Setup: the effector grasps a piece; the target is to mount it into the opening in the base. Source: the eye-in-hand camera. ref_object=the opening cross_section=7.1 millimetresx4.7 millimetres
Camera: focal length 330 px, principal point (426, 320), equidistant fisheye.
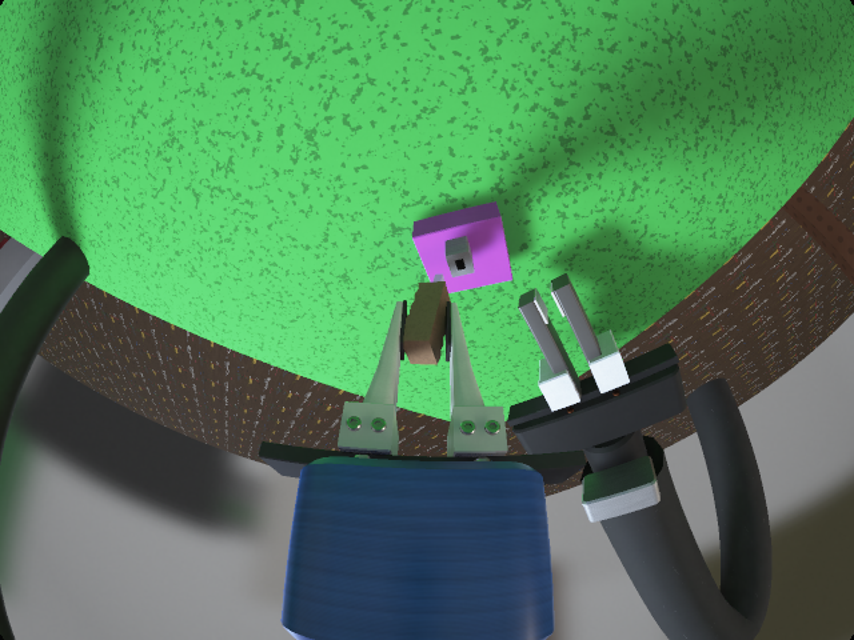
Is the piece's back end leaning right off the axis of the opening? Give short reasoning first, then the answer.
Tip at (440, 278)
50 mm back along its center line: (419, 351)
If it were straight, that would be at (441, 354)
The difference has a component of 21.7 px left
At about 2.34 px/mm, that's 21.7 / 2.34 = 9.3 mm
Its back end leans asin(9.3 / 50) = 11° that way, so its tip points right
=> no
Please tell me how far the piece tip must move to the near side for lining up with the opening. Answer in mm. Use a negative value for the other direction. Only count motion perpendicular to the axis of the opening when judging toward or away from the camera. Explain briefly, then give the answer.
Tip at (440, 278), opening at (460, 264)
Gap along the axis ≈ 6.2 mm
Pushed straight in, it lands at (440, 270)
Its miss has a component of 5.2 px to the far side
Scale that way ≈ 1.44 px/mm
Offset = 5.2 / 1.44 = 3.6 mm
=> 3.6
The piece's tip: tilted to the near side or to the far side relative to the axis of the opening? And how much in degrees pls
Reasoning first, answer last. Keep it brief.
Tip at (440, 278)
50 mm back along its center line: (419, 351)
If it were straight, that would be at (441, 354)
The difference has a component of 2.2 px to the near side
At about 1.41 px/mm, that's 2.2 / 1.41 = 1.6 mm
Its back end leans asin(1.6 / 50) = 2° that way, so its tip points to the far side
=> far side, 2°
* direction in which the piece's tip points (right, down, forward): [0.21, -0.71, 0.67]
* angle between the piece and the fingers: 11°
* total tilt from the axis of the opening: 11°
